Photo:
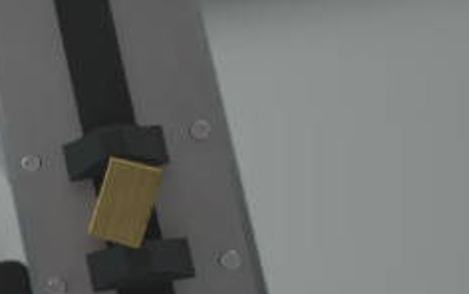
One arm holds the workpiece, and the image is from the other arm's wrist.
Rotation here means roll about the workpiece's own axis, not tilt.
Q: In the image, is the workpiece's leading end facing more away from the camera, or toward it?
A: toward
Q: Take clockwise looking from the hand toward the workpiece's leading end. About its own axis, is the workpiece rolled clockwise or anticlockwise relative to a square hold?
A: anticlockwise
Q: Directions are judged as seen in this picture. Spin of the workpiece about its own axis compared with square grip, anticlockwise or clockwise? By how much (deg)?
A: clockwise, 27.4°
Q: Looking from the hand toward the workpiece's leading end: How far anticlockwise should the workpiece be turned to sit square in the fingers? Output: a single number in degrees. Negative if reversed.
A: -27.4
